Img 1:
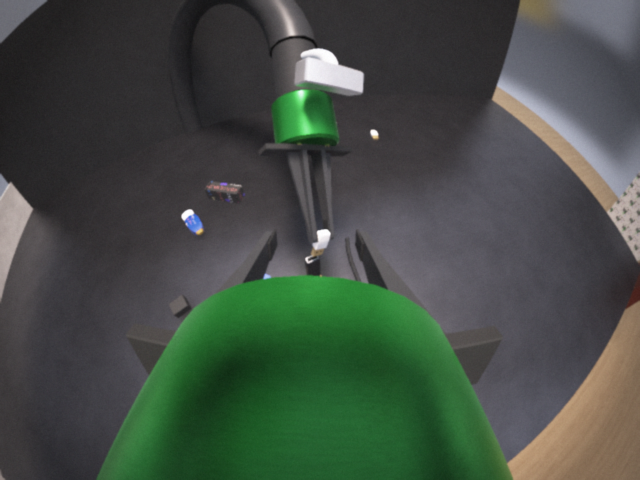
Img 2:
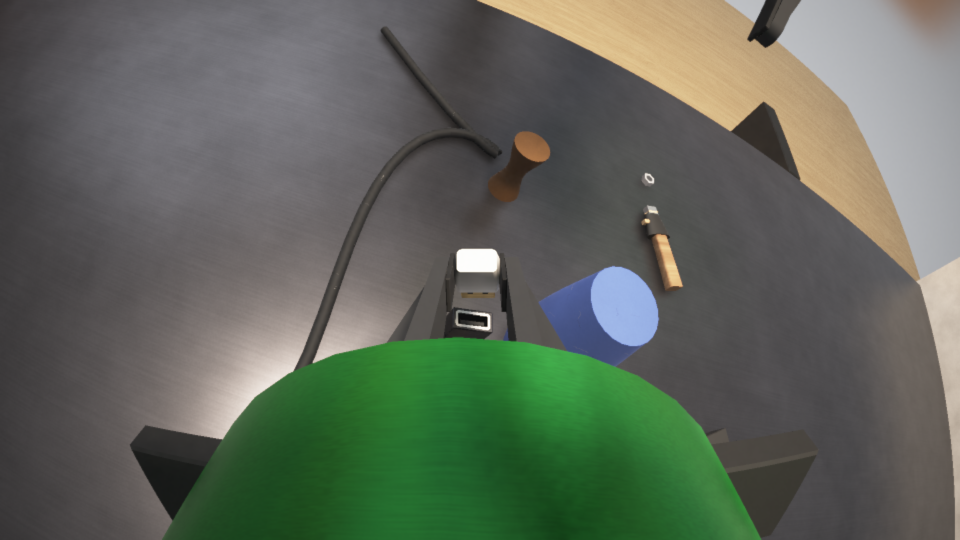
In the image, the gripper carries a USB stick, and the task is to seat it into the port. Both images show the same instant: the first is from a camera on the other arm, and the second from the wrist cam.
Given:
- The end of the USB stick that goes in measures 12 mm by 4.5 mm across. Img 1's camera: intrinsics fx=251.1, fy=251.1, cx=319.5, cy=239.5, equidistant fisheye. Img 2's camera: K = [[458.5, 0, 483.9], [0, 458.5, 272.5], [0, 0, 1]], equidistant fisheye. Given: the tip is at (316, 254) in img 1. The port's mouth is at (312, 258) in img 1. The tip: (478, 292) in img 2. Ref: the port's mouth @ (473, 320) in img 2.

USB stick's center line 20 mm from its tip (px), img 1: (321, 240)
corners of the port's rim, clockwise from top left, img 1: (306, 258), (316, 254), (317, 257), (308, 262)
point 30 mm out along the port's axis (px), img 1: (311, 243)
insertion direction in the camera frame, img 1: [0.01, 0.57, 0.82]
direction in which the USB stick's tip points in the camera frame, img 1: [-0.25, 0.74, 0.62]
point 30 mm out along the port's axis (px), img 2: (503, 289)
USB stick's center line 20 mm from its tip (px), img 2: (477, 272)
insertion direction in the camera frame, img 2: [-0.36, 0.42, 0.84]
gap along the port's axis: 14 mm
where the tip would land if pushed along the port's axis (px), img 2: (465, 306)
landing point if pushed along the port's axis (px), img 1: (316, 260)
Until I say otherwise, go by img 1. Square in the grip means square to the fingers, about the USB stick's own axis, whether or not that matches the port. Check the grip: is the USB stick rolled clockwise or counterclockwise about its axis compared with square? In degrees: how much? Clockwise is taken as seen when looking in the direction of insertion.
0 degrees
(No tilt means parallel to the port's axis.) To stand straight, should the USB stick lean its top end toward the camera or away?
toward
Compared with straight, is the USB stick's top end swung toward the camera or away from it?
The top end is swung away from the camera.
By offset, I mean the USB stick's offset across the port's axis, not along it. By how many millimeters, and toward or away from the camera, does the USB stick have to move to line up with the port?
4 mm away from the camera.
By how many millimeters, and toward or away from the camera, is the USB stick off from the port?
4 mm toward the camera.
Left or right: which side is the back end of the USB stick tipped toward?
Right
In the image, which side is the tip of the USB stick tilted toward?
Left
